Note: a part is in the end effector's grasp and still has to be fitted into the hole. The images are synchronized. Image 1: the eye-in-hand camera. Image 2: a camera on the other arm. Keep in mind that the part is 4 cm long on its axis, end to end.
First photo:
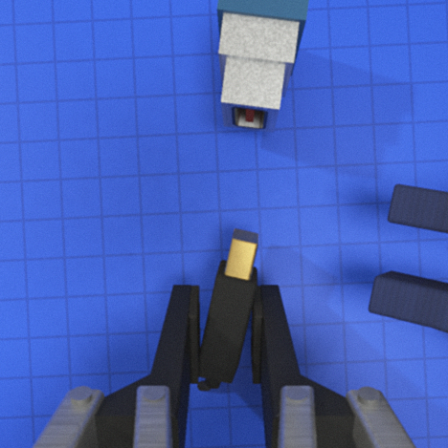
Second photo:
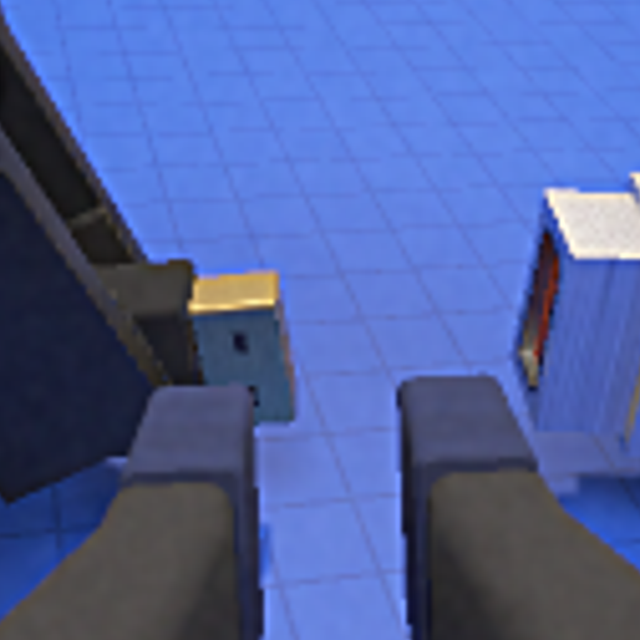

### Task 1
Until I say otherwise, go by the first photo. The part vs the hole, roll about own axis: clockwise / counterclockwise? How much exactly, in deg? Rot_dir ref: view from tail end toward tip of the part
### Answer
1° clockwise

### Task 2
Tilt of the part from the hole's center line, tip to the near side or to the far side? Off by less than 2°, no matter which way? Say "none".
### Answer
Near side

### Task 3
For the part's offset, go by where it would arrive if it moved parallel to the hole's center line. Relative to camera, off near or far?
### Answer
Far

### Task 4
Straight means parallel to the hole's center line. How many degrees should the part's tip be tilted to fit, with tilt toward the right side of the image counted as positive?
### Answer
-5°

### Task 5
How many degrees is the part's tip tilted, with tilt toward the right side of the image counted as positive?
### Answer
5°
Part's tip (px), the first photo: (245, 235)
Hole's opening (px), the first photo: (249, 118)
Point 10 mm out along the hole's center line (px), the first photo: (244, 154)
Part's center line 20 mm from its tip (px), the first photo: (231, 302)
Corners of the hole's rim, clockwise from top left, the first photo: (234, 107), (265, 111), (262, 128), (235, 125)
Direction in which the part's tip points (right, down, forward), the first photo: [0.21, -0.95, -0.22]
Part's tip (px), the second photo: (286, 346)
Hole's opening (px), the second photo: (539, 310)
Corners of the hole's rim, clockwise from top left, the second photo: (545, 228), (561, 264), (533, 391), (520, 352)
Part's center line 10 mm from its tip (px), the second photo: (206, 353)
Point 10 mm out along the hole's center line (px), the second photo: (460, 307)
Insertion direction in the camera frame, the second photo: [0.99, 0.05, 0.09]
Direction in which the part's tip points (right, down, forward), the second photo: [0.99, -0.11, -0.09]
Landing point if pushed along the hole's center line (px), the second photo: (539, 355)
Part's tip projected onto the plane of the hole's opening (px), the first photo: (260, 123)
